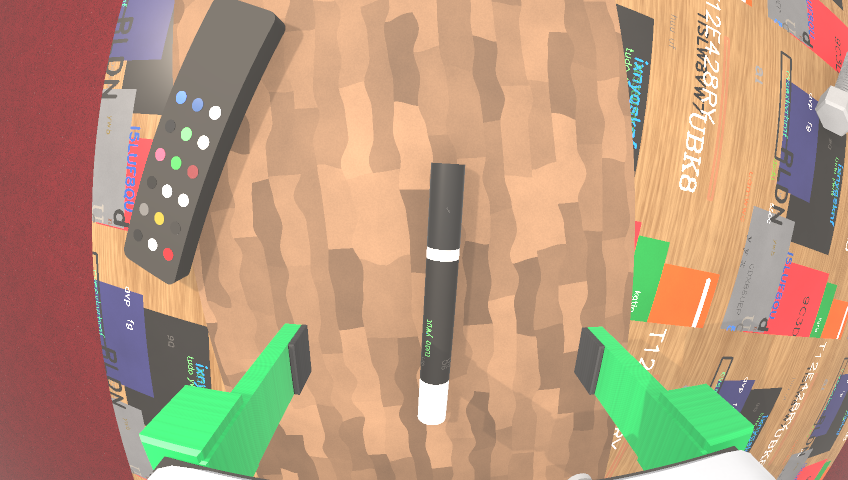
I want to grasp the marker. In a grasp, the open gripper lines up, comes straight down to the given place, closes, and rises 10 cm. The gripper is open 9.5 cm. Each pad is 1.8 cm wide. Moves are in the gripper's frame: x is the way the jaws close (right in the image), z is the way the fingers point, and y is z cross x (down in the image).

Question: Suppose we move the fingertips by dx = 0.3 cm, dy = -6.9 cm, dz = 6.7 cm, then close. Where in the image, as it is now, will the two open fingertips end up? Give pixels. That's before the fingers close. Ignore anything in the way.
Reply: [349, 150] and [545, 156]

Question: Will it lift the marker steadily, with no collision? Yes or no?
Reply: Yes
